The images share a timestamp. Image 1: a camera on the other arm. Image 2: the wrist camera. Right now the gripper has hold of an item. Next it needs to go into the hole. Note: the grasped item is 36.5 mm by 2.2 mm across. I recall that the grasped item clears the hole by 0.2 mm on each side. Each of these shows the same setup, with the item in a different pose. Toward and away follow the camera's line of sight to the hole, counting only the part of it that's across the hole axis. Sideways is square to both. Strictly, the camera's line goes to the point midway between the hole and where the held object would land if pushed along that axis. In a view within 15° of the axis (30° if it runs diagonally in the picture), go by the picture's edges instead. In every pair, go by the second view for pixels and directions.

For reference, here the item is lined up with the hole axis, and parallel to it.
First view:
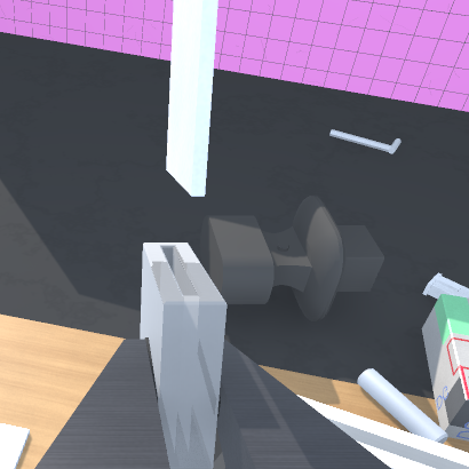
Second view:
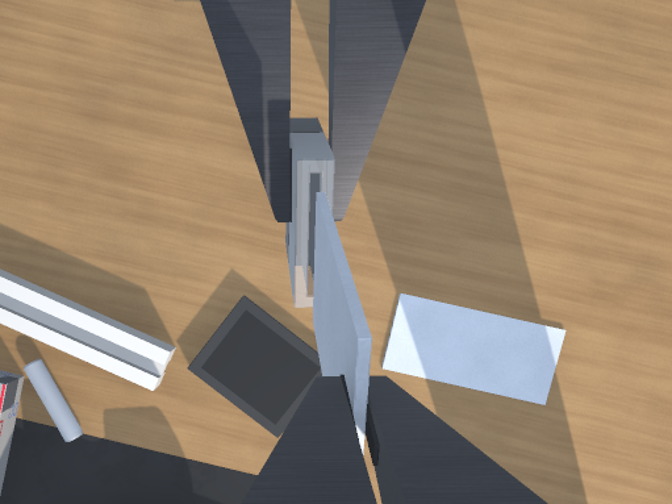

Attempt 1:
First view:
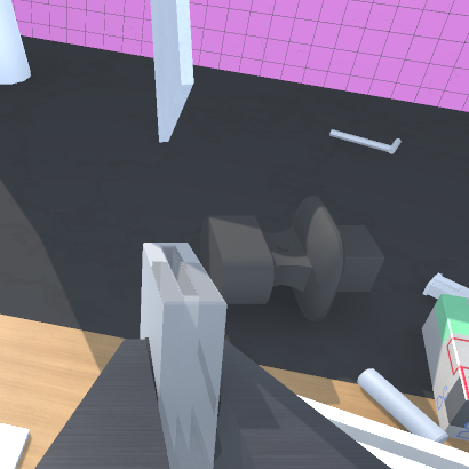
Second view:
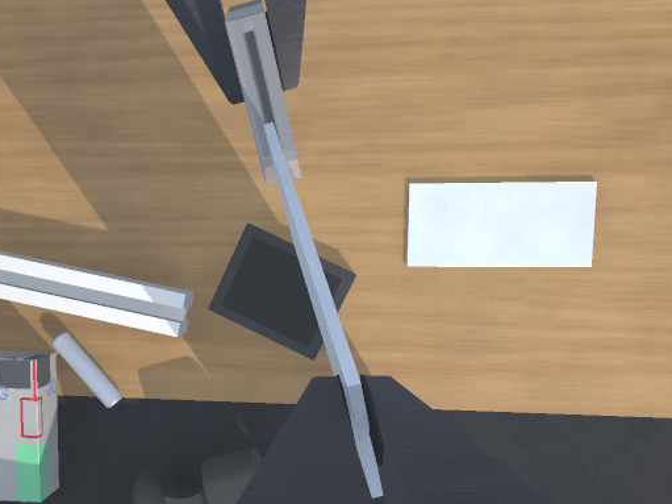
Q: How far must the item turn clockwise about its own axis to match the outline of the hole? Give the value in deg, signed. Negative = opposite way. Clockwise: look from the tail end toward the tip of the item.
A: 1
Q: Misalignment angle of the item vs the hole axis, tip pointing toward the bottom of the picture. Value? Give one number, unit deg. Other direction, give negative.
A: -18
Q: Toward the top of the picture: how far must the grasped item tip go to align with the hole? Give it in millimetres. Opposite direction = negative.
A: 14.9
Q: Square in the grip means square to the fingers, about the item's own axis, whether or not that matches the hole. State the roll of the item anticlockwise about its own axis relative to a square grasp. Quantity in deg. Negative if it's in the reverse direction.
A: 13
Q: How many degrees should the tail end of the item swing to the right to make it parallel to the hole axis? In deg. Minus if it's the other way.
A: -9
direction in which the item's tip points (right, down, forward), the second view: [-0.16, -0.73, 0.67]
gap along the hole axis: 27.7 mm

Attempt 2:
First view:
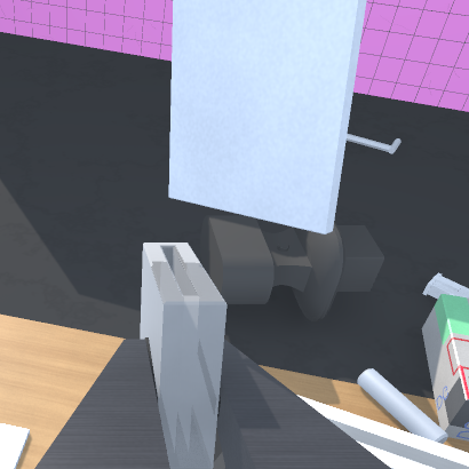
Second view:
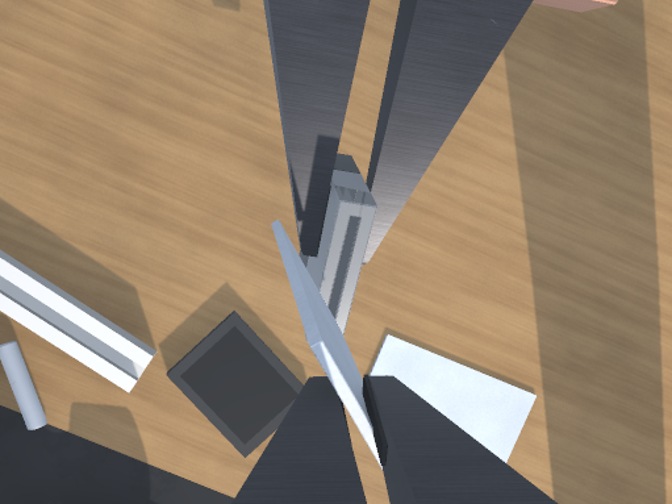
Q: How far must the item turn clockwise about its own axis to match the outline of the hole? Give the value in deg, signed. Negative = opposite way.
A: 39
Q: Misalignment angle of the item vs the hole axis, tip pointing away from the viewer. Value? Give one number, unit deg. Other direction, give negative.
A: 4
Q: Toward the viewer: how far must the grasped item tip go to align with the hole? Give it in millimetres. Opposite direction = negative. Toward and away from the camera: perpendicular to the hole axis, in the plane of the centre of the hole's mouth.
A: -7.3
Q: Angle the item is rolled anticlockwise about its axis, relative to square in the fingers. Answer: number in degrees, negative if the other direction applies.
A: 29
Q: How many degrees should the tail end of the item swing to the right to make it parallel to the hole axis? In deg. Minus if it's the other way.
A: -4
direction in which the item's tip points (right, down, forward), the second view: [-0.06, -0.42, 0.91]
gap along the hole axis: 11.3 mm

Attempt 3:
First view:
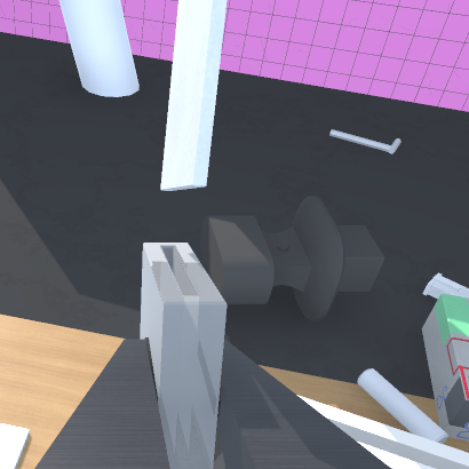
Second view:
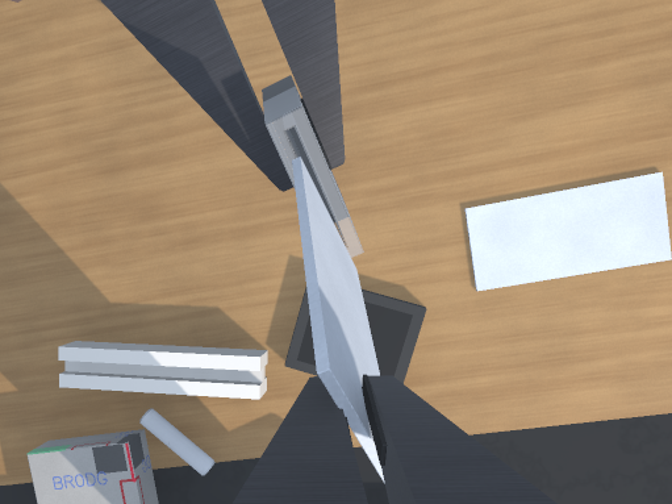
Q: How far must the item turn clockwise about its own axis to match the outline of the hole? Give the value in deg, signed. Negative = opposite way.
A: 2
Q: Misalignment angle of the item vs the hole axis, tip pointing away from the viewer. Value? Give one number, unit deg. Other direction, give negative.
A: -10
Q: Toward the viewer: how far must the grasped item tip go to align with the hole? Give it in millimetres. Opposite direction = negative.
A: 2.7
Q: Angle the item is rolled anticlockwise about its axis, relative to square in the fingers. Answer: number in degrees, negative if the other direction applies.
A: 27
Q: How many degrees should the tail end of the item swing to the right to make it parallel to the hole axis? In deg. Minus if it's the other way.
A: 3
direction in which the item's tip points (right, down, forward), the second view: [-0.01, -0.64, 0.77]
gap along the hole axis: 15.0 mm

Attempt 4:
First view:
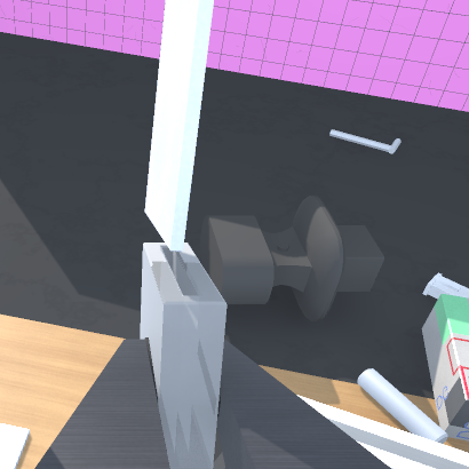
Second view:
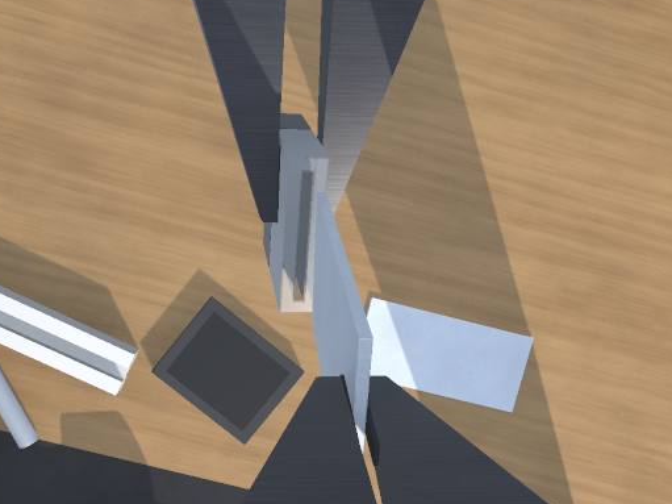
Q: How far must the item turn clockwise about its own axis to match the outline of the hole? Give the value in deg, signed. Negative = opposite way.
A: 2
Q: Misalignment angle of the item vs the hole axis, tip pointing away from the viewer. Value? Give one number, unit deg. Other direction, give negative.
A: 2
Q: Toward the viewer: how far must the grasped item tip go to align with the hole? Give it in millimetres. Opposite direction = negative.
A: 4.0
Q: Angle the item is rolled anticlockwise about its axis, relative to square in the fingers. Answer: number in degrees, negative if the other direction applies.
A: -1
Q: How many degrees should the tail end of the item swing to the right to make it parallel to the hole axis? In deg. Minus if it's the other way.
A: 3
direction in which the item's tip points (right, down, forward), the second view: [-0.01, -0.49, 0.87]
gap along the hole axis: 7.0 mm
